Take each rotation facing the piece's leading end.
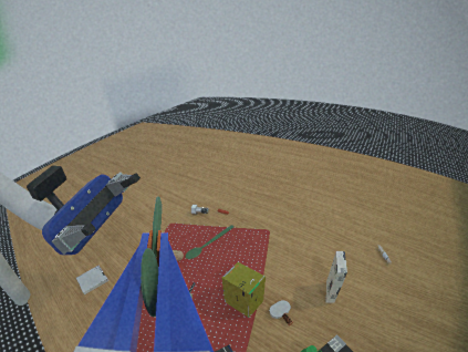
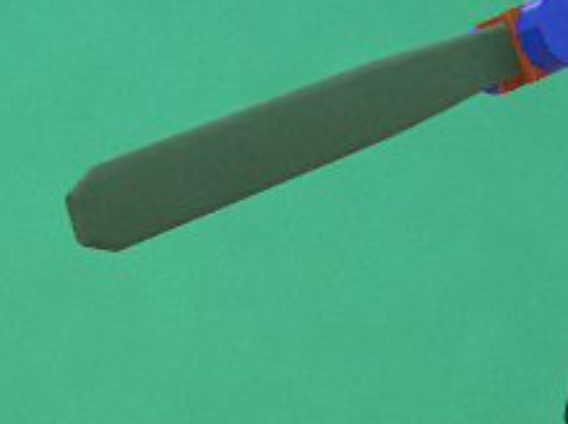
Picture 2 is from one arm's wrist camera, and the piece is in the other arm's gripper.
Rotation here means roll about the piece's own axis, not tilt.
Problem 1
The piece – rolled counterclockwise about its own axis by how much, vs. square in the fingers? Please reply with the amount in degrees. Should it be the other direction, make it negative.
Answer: -13
